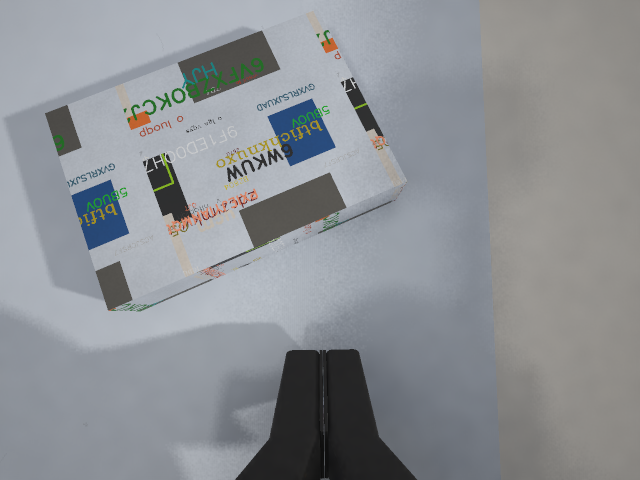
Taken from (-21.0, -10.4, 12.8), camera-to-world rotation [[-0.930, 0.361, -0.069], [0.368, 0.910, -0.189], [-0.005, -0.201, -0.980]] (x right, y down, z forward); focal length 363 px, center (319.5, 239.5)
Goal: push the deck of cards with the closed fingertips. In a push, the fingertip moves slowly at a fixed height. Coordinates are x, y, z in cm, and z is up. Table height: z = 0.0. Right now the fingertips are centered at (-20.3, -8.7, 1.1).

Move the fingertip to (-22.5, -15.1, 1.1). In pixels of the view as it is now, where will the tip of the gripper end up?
(312, 166)

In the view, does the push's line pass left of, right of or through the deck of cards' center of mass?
Right of it

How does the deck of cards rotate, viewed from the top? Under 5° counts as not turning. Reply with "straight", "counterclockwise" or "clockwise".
counterclockwise
